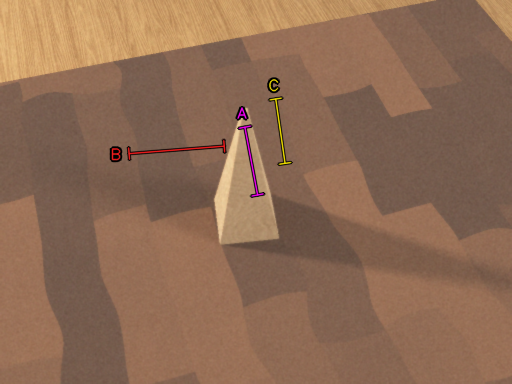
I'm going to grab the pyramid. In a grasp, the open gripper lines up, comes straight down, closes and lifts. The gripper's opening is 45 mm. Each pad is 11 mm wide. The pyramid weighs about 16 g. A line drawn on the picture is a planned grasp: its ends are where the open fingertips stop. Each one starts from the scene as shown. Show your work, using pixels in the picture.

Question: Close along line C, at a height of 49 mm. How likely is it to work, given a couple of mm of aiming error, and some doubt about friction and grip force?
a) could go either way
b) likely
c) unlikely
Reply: Open fingertips: [275, 98] and [285, 163]
Way in: clear.
Between the pads: nothing. They close 6 mm to the side of it.
Answer: c

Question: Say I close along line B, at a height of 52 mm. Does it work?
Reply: Open fingertips: [129, 153] and [224, 146]
Way in: a finger hits the pyramid at [242, 108].
Answer: No
